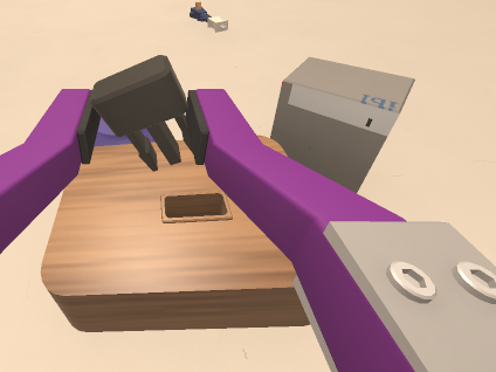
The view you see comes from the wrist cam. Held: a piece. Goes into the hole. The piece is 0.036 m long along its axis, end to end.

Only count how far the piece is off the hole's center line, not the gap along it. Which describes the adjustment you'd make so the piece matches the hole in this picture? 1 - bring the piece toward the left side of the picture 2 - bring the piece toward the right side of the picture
2
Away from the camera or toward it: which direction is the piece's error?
Away from the camera.
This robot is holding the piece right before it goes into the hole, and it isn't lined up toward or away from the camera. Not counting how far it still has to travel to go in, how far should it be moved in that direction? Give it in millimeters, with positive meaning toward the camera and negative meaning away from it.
+10.6 mm
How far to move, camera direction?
10.6 mm toward the camera.
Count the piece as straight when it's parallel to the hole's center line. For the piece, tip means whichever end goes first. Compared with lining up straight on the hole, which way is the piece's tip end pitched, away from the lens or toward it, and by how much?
Away from the lens, 8°
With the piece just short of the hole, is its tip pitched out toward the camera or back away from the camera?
Back away from the camera
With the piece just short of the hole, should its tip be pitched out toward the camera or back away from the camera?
Out toward the camera
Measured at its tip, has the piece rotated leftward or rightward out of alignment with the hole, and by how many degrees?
Rightward, 19°
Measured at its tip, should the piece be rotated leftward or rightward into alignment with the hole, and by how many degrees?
Leftward, 19°
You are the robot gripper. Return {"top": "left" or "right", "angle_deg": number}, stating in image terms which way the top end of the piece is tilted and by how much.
{"top": "left", "angle_deg": 19}
